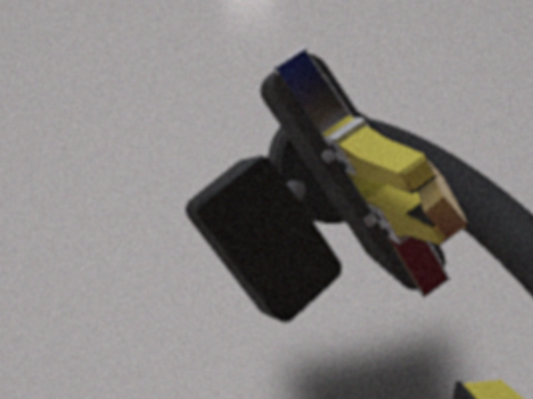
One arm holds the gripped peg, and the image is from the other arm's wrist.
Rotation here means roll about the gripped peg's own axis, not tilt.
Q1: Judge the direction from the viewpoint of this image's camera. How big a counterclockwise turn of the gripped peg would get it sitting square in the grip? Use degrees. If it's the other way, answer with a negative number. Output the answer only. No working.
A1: -11
